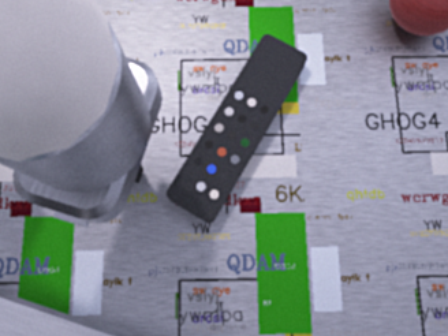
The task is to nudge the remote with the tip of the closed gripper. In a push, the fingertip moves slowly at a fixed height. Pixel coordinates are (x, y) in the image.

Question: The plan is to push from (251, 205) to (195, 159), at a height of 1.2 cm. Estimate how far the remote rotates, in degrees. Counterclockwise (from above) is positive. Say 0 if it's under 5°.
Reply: -27
